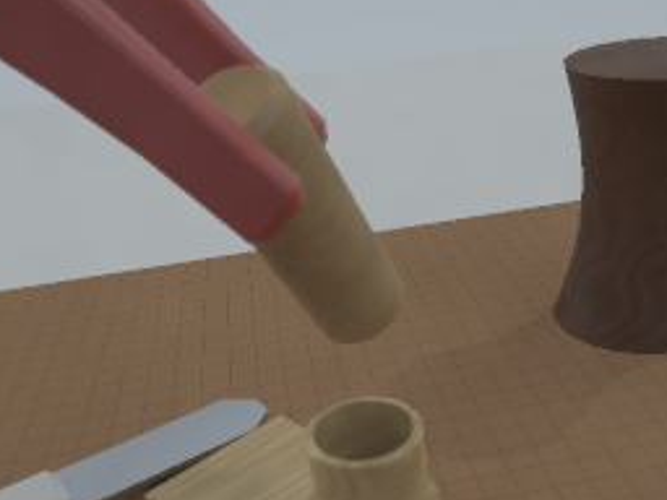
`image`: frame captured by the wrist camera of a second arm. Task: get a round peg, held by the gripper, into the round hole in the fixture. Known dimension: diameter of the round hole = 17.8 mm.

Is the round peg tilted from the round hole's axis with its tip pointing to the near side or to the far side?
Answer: far side
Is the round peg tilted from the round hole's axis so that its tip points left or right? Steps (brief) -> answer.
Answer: Tip at (363, 308)
30 mm back along its center line: (287, 197)
If it were straight, that would be at (342, 142)
The difference has a component of 60.4 px left
At about 6.39 px/mm, that's 60.4 / 6.39 = 9.5 mm
Its upper end leans asin(9.5 / 30) = 18° that way, so its tip points right
=> right
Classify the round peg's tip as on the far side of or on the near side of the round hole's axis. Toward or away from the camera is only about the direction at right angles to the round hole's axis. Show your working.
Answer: Tip at (363, 308), round hole at (363, 429)
Gap along the axis ≈ 14.0 mm
Pushed straight in, it lands at (371, 372)
Its miss has a component of 54.8 px to the far side
Scale that way ≈ 2.98 px/mm
Offset = 54.8 / 2.98 = 18.4 mm
=> far side
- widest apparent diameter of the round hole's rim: 101 px
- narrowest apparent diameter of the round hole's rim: 59 px
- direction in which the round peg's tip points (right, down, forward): [0.35, 0.43, 0.83]
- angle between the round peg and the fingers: 35 degrees
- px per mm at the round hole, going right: 5.7
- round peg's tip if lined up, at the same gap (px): (353, 361)
